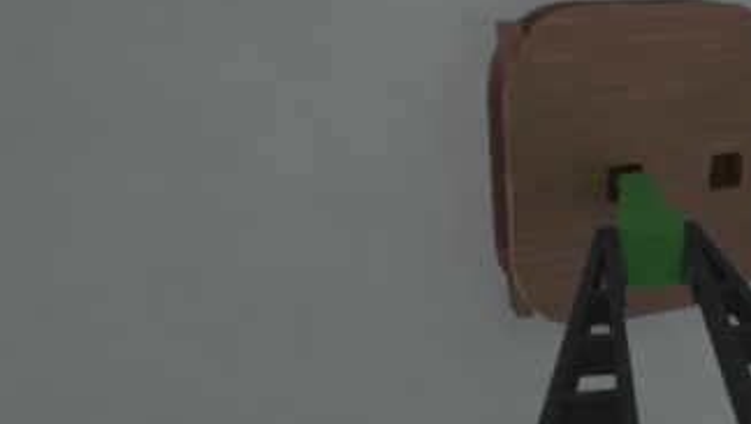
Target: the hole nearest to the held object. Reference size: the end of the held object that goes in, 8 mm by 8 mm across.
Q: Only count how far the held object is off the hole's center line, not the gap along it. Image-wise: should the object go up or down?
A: Up
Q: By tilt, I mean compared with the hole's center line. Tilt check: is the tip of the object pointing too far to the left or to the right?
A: right
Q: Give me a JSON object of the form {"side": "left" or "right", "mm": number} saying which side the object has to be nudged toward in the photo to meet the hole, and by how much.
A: {"side": "left", "mm": 1.8}
